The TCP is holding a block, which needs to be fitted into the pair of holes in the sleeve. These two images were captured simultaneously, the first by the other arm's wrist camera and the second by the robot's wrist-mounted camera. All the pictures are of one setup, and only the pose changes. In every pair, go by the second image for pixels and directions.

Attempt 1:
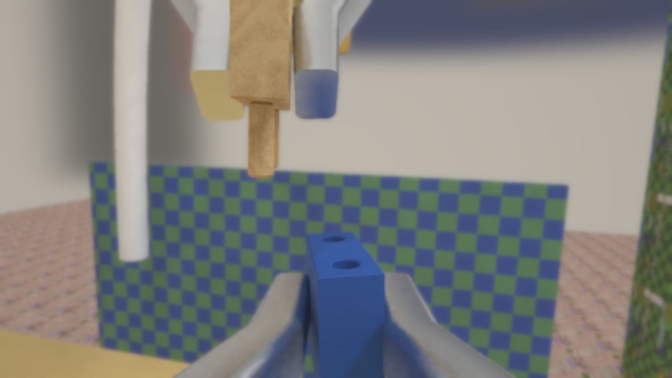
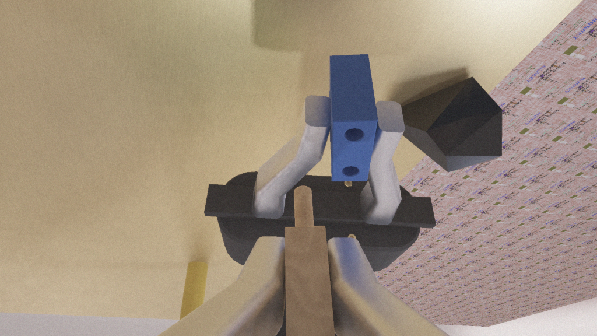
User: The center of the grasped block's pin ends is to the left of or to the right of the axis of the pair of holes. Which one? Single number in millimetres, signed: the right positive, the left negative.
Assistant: -17.6
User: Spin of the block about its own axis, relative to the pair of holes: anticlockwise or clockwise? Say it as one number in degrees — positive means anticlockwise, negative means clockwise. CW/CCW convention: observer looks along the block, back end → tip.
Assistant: -3
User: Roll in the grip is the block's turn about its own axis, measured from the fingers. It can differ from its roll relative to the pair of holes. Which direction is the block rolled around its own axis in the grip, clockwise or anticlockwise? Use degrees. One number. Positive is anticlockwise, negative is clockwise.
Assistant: 0
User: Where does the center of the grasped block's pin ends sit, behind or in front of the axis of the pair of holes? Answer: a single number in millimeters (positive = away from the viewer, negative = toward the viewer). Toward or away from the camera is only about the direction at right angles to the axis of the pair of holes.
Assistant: 0.3
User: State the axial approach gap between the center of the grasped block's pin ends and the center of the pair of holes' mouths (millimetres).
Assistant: 20.7

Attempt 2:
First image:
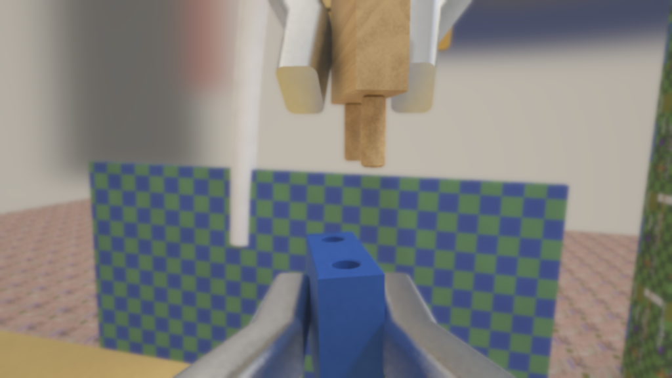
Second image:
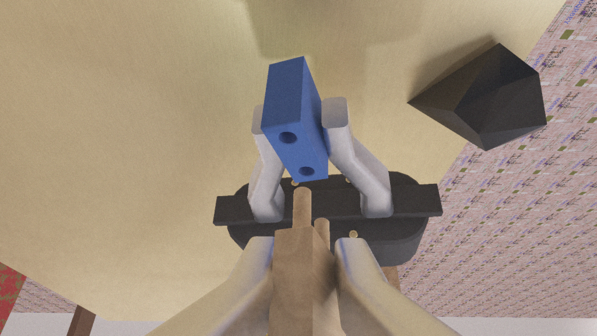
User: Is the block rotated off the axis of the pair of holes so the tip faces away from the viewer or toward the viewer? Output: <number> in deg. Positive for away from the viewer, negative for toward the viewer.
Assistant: 0
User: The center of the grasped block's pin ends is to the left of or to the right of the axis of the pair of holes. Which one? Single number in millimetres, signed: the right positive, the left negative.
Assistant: 6.1
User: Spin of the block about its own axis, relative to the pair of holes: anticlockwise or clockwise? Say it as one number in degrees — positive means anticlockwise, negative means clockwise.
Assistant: 0
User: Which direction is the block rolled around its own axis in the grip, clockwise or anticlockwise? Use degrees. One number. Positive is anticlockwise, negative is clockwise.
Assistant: 18
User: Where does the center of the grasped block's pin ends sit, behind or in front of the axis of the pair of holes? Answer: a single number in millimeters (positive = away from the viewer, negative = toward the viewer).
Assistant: -1.8
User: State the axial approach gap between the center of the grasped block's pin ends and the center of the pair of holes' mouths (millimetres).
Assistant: 21.9

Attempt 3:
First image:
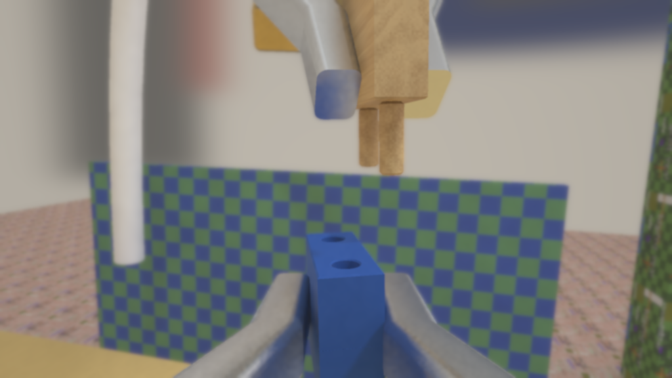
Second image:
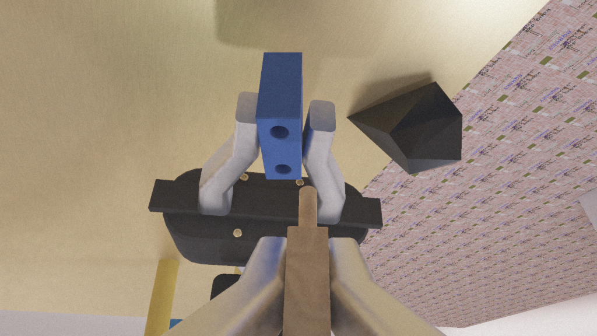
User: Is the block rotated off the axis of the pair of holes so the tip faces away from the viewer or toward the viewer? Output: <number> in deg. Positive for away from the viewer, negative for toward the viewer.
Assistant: 0
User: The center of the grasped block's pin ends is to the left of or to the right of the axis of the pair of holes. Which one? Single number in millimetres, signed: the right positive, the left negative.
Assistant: 10.1
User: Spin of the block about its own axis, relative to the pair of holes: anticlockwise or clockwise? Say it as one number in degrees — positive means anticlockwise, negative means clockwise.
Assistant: 0
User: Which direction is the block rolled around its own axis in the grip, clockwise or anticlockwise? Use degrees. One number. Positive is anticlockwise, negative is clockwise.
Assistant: 0
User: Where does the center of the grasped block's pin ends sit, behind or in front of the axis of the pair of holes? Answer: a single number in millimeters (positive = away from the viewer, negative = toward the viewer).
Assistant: 2.3
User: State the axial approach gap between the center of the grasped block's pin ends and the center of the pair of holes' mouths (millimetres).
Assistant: 20.4

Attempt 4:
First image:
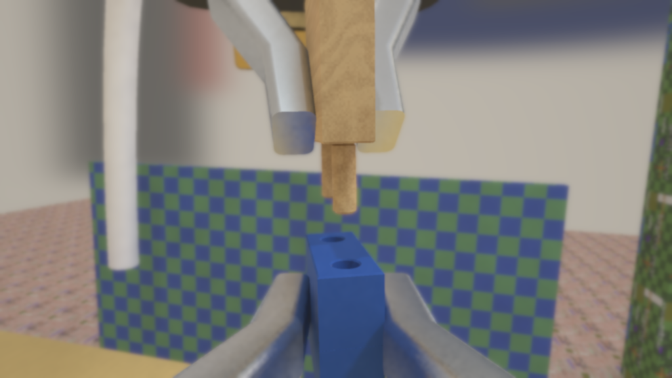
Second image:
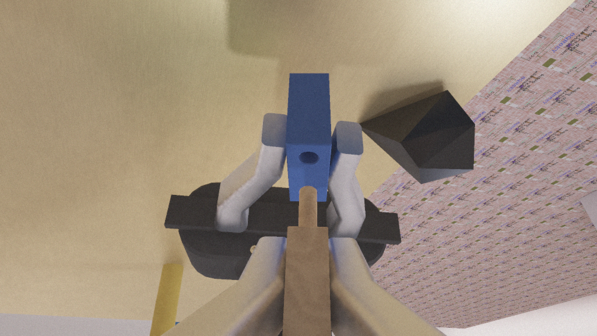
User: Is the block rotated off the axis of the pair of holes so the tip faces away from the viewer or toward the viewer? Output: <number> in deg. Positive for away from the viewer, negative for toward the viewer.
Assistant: 0
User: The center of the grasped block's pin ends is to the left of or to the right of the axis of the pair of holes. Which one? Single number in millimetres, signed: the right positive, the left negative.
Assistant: 0.0
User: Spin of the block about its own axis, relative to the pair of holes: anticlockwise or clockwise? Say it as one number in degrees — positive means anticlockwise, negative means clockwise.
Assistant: 0
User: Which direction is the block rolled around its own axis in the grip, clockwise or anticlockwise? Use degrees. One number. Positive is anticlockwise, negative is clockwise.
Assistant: 0
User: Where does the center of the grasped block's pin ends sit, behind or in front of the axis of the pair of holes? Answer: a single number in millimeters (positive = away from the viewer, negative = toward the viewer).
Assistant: 0.0
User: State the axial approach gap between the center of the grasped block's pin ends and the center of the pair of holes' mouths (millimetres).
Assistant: 11.9

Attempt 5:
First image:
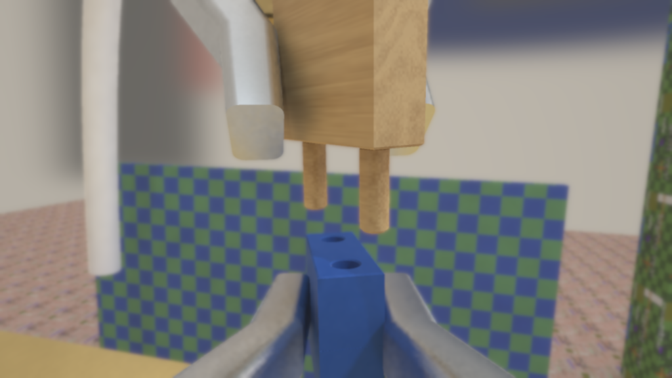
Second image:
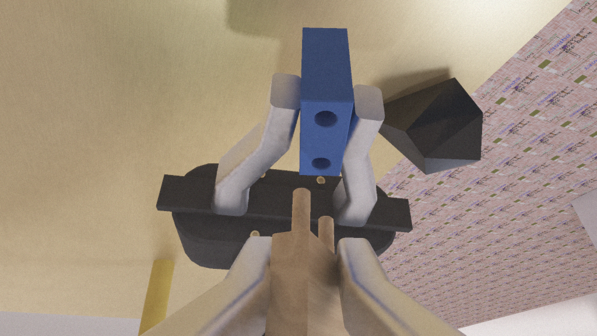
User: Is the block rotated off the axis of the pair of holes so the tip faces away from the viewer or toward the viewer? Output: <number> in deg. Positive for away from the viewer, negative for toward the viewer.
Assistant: -3
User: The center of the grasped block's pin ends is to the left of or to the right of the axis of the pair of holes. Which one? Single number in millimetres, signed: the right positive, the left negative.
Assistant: -2.8
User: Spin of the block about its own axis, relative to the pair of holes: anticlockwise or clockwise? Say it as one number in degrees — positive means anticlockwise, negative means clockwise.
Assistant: 24
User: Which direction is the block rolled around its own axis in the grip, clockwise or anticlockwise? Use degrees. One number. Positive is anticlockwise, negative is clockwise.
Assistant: 23
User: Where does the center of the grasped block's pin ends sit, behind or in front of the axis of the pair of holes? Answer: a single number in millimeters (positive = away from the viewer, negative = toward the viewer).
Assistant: 17.3
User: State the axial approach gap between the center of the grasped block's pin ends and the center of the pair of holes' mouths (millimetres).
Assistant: 12.2
